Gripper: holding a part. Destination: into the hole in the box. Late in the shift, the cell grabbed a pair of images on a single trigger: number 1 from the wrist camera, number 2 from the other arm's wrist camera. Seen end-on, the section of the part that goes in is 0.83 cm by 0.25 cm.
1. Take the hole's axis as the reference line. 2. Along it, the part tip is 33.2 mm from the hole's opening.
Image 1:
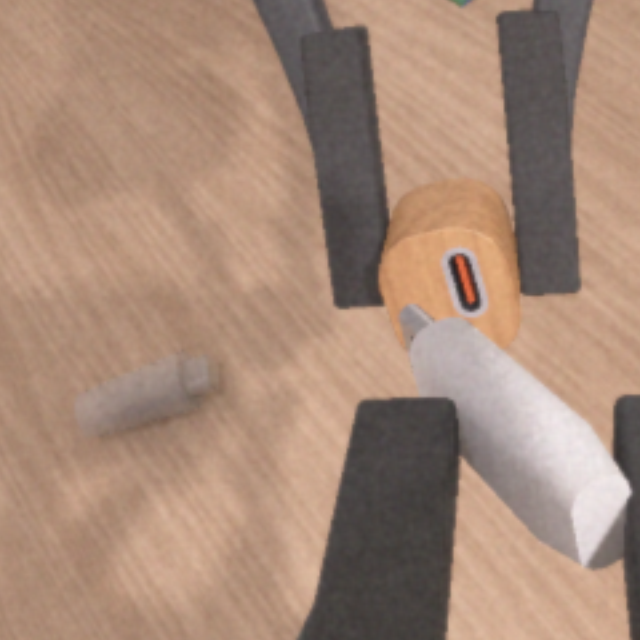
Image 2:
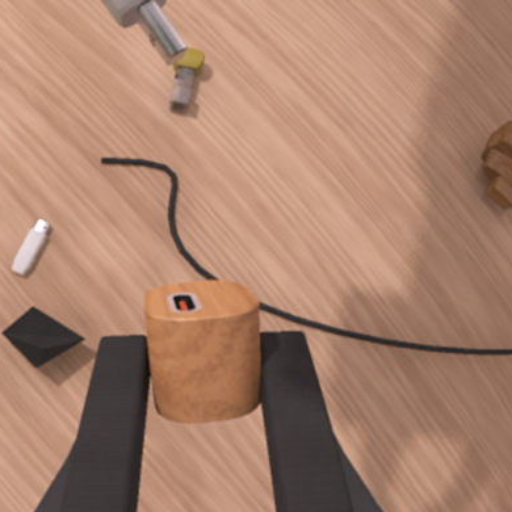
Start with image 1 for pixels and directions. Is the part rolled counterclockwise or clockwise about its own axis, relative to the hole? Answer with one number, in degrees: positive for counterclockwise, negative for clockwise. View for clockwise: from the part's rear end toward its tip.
-3

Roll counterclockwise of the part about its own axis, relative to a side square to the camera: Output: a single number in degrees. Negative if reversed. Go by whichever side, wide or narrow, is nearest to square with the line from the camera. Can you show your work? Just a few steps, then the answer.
Across its tip, its midline runs from (405, 346) to (428, 336)
Square to the camera, that would run from (407, 351) to (426, 332)
So it's rolled about 27° clockwise
Answer: -27

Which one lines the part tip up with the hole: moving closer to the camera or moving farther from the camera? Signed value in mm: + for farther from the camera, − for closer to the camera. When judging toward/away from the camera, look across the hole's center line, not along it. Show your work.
Image 1: tip at (416, 341), hole at (465, 282)
Image 2: tip at (177, 58), hole at (183, 302)
Let g be the gap along the axis, d the offset away from image 1's camera, and s the offset to the right in image 1
s ≈ -4.5 mm
In image 1 it looks 5.9 mm out along the axis: 0.48 g + 0.88 d + 0.03 s = 5.9
In image 2 it looks 28.4 mm out along the axis: 0.96 g + 0.28 d + 0.07 s = 28.4
Solving: g = 33.2 mm, d = -11.2 mm
Answer: 11.2

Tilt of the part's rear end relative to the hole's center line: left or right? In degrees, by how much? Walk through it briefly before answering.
Tip at (416, 341)
30 mm back along its center line: (575, 495)
If it were straight, that would be at (387, 557)
The difference has a component of 181.4 px right
At about 13.66 px/mm, that's 181.4 / 13.66 = 13.3 mm
Its rear end leans asin(13.3 / 30) = 26° that way, so its tip points left
Answer: 26 degrees right

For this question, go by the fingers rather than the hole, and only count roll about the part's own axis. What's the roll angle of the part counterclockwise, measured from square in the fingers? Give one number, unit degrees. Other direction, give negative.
10

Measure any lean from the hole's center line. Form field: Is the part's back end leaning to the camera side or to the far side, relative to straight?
The back end leans 10° to the camera side.

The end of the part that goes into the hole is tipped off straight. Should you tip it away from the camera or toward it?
toward

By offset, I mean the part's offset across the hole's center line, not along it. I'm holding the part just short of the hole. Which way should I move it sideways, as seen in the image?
Right.

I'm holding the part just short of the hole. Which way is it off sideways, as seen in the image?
Left.
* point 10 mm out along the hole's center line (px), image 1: (462, 323)
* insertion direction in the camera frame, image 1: [0.02, -0.62, 0.78]
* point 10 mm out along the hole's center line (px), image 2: (178, 235)
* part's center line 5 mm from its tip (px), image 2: (153, 23)
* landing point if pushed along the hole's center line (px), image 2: (197, 328)
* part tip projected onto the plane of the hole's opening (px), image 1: (437, 198)

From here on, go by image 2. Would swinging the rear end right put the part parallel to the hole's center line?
yes

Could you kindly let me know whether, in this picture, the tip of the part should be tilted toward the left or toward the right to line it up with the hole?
The tip should be tilted toward the left.
